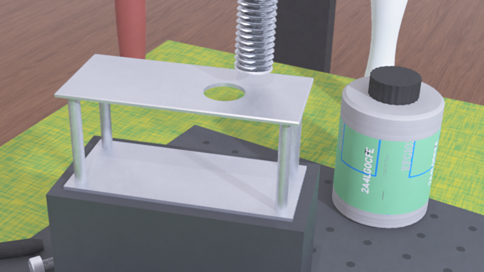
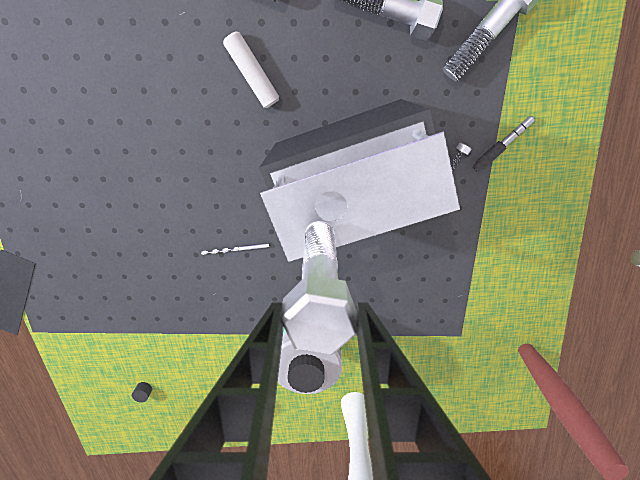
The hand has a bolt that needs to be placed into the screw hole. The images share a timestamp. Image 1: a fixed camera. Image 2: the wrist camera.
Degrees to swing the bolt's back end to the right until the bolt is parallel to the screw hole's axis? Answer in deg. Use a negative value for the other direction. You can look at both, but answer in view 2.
0
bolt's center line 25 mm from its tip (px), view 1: (257, 9)
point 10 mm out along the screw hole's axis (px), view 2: (331, 213)
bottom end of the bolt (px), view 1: (253, 69)
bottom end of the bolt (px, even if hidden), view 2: (320, 234)
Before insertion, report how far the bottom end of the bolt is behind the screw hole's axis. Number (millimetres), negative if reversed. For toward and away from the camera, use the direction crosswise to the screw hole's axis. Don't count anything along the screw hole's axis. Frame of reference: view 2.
13
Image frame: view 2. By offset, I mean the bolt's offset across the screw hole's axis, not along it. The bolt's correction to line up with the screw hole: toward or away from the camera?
Toward
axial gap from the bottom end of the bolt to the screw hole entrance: 7 mm
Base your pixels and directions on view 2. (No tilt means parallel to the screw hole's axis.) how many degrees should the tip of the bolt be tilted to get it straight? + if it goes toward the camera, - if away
-4°
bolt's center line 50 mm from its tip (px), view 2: (320, 287)
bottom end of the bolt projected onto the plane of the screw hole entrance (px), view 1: (252, 84)
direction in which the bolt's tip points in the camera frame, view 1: [-0.05, 0.90, 0.42]
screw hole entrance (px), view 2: (331, 206)
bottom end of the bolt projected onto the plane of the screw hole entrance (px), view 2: (320, 229)
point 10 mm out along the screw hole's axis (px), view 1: (224, 68)
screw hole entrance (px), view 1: (224, 91)
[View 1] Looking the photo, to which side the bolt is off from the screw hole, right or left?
Right
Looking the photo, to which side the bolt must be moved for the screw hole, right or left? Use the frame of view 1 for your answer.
Left
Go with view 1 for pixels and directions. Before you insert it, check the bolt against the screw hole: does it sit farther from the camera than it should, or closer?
Farther
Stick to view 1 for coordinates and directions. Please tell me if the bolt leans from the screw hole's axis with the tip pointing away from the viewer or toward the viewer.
toward
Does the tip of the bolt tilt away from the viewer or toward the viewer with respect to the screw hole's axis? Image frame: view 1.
toward
